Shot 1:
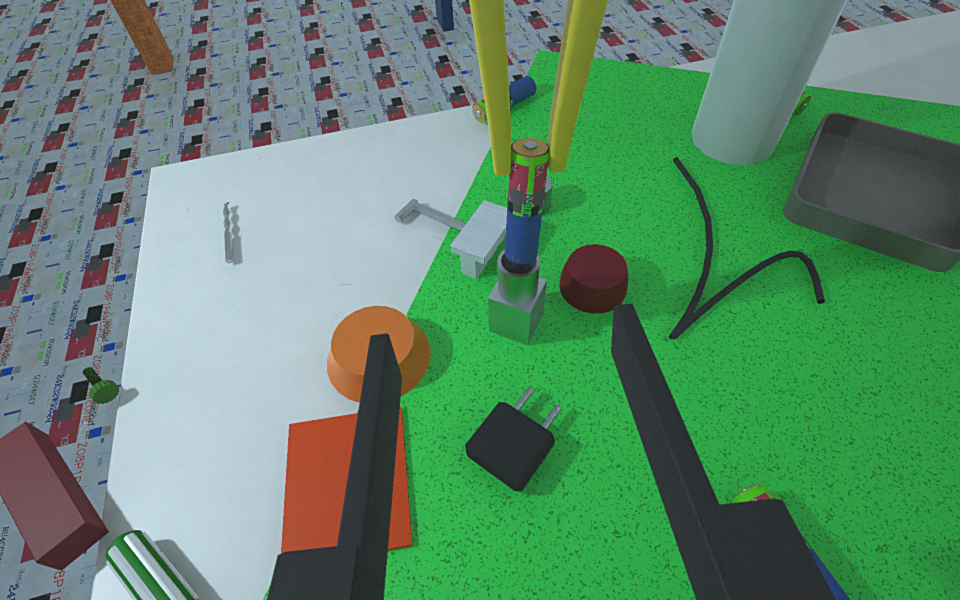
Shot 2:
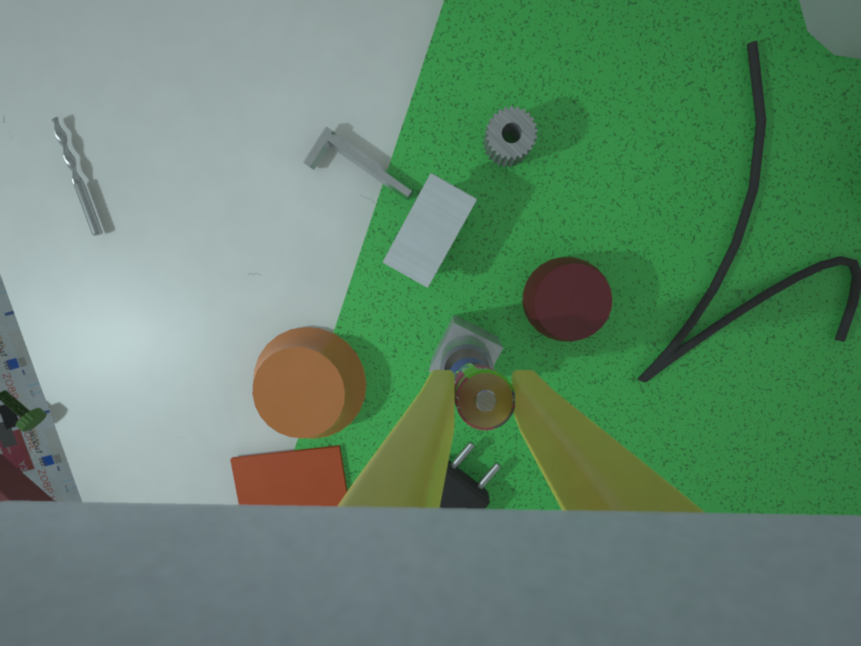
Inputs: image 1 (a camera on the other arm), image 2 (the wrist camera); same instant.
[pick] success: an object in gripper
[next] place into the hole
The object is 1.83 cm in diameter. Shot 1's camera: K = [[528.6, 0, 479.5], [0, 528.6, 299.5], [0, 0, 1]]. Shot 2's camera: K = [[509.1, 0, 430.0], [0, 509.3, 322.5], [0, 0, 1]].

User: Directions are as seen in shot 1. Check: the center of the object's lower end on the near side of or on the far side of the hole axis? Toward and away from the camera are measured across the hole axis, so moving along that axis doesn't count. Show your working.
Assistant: Shot 1: tip at (521, 253), hole at (518, 260)
Shot 2: tip at (469, 378), hole at (466, 371)
Let g be the gap along the axis, d the offset away from shot 1's camera, and s the offset to the right in shot 1
s ≈ 1.0 mm
In shot 1 it looks 3.8 mm out along the axis: 0.66 g + 0.75 d = 3.8
In shot 2 it looks 3.3 mm out along the axis: 0.22 g - 0.95 d + 0.21 s = 3.3
Solving: g = 7.5 mm, d = -1.5 mm
Answer: near side

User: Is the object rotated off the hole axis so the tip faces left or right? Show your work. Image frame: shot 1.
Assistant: Tip at (521, 253)
50 mm back along its center line: (527, 174)
If it were straight, that would be at (524, 183)
The difference has a component of 3.4 px right
At about 2.07 px/mm, that's 3.4 / 2.07 = 1.6 mm
Its back end leans asin(1.6 / 50) = 2° that way, so its tip points left
Answer: left

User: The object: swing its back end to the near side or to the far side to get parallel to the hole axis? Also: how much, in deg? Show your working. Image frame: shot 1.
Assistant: If it were straight, the object would be seen about 42° from end-on
It's seen about 50° from end-on
Its back end leans 50 - 42 = 8° to the far side, so its tip points to the near side
Answer: near side, 8°

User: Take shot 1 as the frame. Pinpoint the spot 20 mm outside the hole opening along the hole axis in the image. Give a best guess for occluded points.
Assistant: (519, 236)

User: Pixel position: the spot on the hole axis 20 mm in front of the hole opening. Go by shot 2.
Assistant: (468, 382)

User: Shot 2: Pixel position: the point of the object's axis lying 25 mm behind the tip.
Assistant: (474, 385)

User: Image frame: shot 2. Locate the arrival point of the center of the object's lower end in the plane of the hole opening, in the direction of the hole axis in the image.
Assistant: (468, 374)

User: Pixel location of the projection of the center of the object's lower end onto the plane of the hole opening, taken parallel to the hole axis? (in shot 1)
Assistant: (520, 262)

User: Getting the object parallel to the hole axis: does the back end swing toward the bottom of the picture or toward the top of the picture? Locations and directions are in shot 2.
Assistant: down

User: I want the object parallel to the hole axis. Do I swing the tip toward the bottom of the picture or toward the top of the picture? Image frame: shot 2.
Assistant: up
